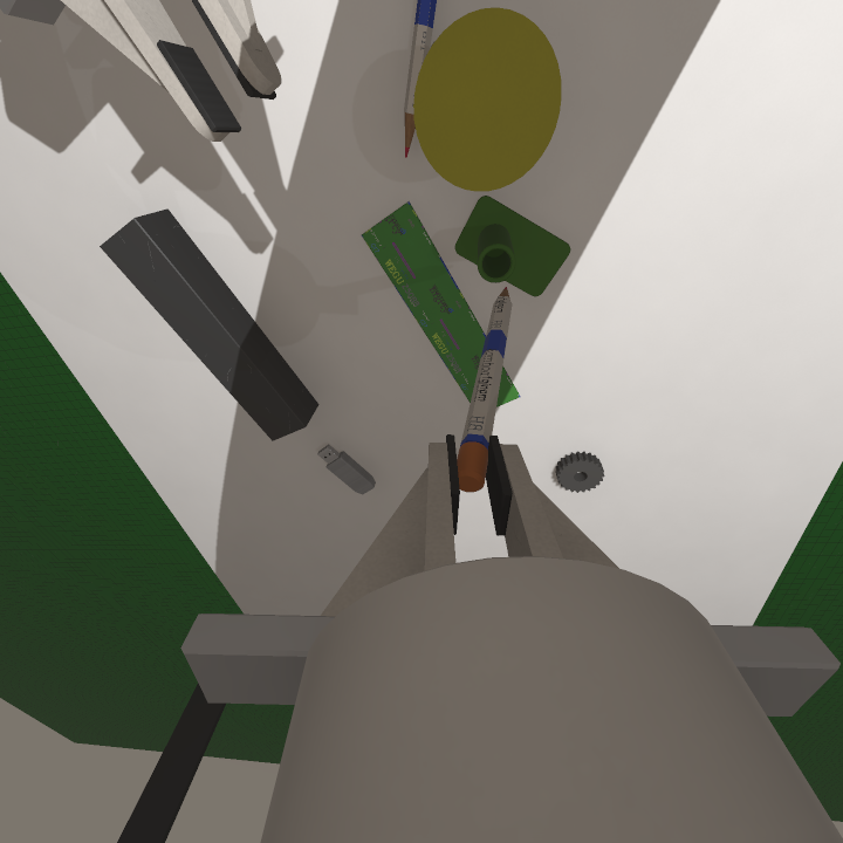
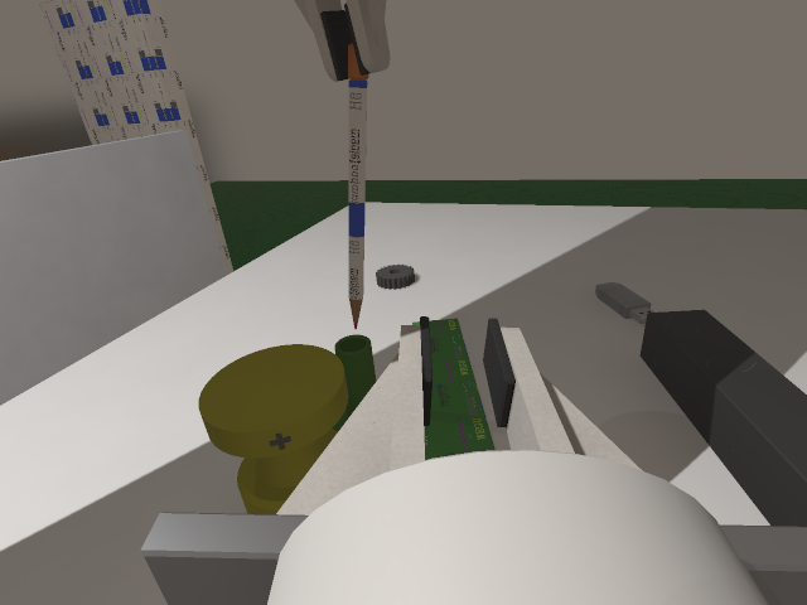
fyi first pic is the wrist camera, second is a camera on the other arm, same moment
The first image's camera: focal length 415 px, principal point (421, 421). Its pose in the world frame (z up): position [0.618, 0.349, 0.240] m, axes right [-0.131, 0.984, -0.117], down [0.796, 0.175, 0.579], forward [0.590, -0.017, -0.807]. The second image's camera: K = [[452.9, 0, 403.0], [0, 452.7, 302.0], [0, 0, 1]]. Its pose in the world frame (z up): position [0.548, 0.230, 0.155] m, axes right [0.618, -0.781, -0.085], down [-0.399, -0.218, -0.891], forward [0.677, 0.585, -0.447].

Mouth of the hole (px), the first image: (496, 264)
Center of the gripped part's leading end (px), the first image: (506, 287)
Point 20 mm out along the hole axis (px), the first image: (497, 277)
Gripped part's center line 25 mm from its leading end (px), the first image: (501, 311)
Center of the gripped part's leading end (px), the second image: (355, 329)
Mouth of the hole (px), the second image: (352, 343)
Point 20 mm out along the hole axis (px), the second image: (346, 305)
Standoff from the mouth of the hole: 1.2 mm
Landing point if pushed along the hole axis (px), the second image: (356, 331)
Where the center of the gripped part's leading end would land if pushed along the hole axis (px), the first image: (505, 286)

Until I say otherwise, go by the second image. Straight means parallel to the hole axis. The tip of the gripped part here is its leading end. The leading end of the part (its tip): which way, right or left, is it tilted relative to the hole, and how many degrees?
Left, 8°

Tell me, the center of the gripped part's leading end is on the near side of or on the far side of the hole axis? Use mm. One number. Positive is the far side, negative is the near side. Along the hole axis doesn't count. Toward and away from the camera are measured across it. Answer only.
10.9

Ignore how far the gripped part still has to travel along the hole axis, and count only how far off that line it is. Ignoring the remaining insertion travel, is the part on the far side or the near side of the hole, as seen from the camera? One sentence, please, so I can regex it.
It is on the far side.

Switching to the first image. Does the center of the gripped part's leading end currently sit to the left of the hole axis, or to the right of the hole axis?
Right
